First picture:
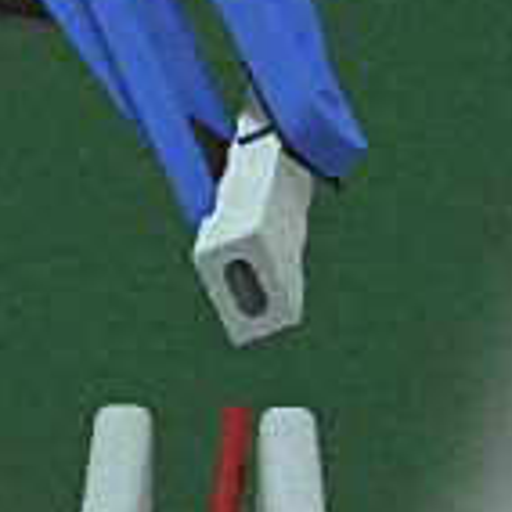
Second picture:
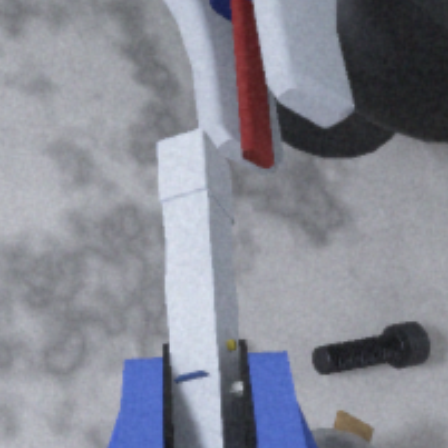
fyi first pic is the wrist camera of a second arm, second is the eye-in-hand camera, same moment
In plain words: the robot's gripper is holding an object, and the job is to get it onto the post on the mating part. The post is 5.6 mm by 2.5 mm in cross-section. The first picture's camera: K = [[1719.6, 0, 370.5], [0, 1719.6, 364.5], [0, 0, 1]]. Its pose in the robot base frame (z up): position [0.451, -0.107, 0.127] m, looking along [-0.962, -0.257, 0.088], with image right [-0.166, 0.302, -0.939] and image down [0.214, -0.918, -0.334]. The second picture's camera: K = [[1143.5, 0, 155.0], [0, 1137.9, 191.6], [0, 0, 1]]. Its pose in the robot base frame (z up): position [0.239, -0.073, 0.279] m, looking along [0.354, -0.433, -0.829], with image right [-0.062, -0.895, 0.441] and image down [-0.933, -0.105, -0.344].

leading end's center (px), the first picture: x=246, y=288
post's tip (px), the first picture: x=236, y=429
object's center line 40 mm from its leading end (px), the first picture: x=273, y=161
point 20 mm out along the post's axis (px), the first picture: x=248, y=337
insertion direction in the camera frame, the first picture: [0.01, 0.44, -0.90]
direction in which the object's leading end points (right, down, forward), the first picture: [-0.01, 0.40, -0.92]
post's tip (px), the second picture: x=258, y=159
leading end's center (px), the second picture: x=194, y=153
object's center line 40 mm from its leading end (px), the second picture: x=209, y=426
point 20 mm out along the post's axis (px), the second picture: x=267, y=275
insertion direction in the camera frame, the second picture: [-0.01, -0.80, 0.60]
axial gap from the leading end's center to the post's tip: 4.8 mm
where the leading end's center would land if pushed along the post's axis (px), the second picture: x=193, y=126
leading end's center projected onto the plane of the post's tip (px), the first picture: x=243, y=310
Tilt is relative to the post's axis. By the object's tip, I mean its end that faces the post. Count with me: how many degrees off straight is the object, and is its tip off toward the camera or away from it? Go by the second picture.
2 degrees, toward the camera.
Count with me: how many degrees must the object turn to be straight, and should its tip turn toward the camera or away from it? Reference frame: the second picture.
2 degrees, away from the camera.
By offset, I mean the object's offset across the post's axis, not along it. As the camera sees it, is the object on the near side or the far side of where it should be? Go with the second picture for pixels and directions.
the near side
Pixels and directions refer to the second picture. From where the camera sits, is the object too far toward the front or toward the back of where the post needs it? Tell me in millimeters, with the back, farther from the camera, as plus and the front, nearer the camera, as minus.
-8.2 mm
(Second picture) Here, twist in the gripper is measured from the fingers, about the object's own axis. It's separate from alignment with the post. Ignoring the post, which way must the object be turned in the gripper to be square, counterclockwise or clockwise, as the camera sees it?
It must be turned clockwise in the gripper.
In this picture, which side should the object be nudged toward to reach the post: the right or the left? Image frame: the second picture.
It should be nudged toward the right.
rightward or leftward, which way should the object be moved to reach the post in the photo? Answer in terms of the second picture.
rightward
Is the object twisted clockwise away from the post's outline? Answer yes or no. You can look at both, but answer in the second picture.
Yes
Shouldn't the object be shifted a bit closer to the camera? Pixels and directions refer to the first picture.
No
